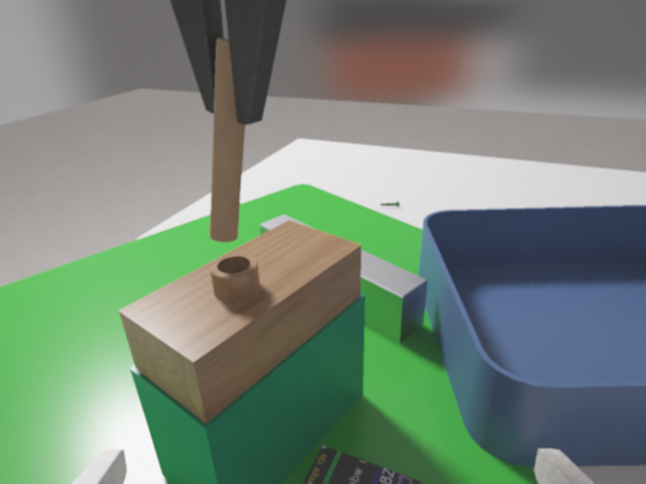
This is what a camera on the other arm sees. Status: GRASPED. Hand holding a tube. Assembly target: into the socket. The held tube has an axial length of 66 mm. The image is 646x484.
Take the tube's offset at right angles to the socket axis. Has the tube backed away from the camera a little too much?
Yes

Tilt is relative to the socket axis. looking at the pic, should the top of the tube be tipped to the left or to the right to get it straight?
left

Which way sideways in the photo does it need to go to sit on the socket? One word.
right

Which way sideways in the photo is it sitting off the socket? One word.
left

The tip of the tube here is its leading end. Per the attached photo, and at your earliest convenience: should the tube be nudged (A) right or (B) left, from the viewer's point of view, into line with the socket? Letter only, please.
A
